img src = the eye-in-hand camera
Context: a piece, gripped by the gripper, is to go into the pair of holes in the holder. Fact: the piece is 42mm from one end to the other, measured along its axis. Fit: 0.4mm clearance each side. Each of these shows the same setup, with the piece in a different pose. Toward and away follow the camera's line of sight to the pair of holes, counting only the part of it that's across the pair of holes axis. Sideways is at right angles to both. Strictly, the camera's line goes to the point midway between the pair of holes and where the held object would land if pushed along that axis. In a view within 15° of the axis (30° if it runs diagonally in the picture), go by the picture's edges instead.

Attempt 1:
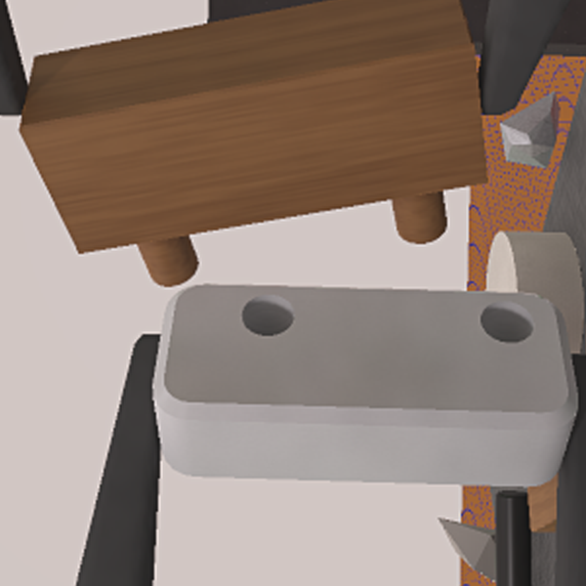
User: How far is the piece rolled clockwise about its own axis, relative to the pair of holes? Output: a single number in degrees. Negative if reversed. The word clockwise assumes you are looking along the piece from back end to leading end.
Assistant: -5

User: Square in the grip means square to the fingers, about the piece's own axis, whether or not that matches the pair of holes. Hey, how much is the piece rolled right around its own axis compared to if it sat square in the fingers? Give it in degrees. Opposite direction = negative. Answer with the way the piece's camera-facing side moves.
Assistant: +3

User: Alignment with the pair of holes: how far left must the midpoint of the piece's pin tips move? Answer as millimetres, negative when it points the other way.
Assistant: -15.9

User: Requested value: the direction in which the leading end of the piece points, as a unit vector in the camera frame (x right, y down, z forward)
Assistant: [0.18, 0.71, 0.68]

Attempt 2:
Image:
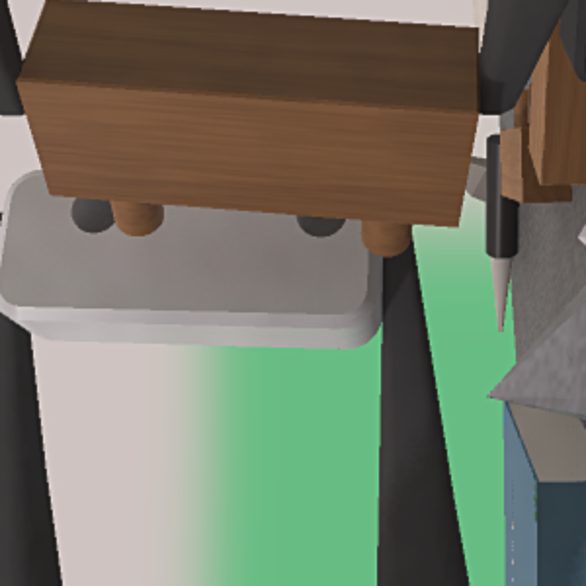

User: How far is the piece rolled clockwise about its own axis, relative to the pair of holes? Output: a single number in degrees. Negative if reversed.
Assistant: +2

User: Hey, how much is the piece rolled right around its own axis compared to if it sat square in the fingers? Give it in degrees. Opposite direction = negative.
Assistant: -6

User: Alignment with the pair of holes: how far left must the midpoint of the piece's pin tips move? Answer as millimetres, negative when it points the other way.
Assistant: +7.2

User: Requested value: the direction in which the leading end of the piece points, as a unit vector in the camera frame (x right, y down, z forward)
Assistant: [-0.01, 0.62, 0.78]

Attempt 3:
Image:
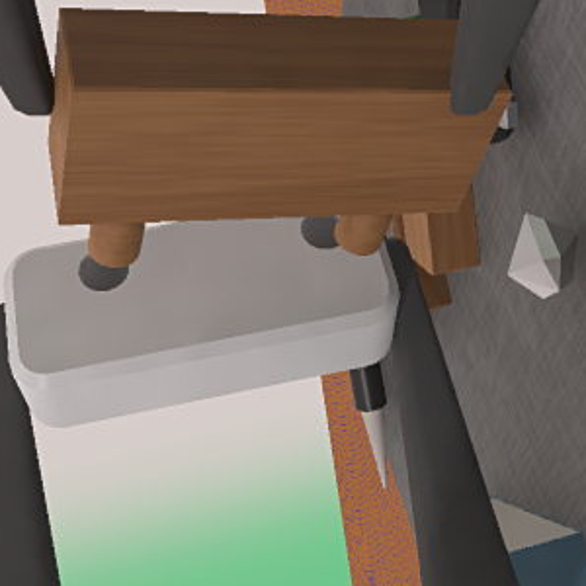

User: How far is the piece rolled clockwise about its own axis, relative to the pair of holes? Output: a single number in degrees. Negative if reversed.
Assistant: 0

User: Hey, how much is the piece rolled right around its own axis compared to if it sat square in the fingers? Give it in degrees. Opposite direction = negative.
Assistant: +14

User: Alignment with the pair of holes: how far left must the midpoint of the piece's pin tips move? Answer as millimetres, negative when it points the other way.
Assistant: +4.3

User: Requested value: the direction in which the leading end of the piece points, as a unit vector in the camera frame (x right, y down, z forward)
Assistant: [-0.23, 0.69, 0.69]
